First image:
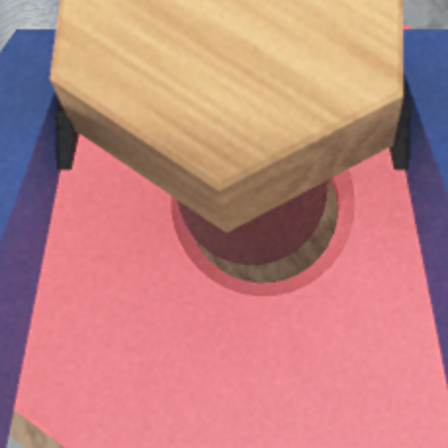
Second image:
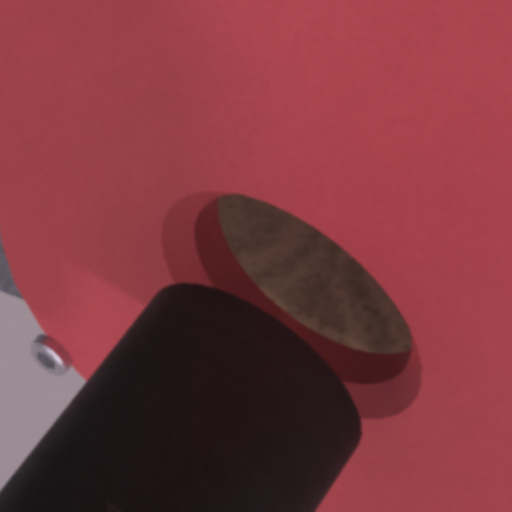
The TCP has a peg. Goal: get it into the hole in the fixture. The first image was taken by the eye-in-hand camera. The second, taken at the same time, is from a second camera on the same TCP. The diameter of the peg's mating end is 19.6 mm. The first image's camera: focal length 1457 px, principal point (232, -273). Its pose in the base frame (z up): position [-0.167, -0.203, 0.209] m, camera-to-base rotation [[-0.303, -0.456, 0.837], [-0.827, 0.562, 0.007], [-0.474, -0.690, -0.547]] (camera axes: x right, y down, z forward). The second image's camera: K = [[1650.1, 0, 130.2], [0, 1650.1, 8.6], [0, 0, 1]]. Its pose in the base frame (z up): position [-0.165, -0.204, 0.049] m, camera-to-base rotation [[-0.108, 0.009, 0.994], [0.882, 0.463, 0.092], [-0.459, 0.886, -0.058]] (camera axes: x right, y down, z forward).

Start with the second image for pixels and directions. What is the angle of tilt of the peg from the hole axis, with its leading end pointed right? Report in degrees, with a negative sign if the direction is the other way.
-1

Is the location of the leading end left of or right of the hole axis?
Right

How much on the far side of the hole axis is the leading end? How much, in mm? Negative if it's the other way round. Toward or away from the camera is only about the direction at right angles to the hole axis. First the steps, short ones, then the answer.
The second image: leading end at (252, 372), hole at (286, 307)
The first image: leading end at (251, 186), hole at (262, 199)
Let g be the gap along the axis, d the offset away from the second image's camera, and s the offset to the right in the second image
s ≈ 1.0 mm
In the second image it looks 5.6 mm out along the axis: 0.87 g + 0.5 d = 5.6
In the first image it looks -1.5 mm across the axis (right is positive): -0.68 d - 0.73 s = -1.5
Solving: g = 5.8 mm, d = 1.1 mm
Answer: 1.1

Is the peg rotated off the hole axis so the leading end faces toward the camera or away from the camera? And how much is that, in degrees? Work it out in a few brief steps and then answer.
Leading end at (252, 372)
10 mm back along its center line: (182, 470)
If it were straight, that would be at (181, 466)
The difference has a component of 1.5 px away from the camera
At about 5.33 px/mm, that's 1.5 / 5.33 = 0.3 mm
Its tail end leans asin(0.3 / 10) = 2° that way, so its leading end points toward the camera
Answer: Toward, 2 degrees

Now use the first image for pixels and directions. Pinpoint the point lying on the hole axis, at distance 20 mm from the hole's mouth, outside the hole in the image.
(265, 161)

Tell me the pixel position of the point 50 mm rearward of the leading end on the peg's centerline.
(239, 64)

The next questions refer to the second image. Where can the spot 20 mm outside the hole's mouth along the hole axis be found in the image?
(141, 495)

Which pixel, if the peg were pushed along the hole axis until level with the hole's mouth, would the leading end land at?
(291, 321)

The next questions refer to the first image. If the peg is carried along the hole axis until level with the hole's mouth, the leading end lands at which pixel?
(251, 197)
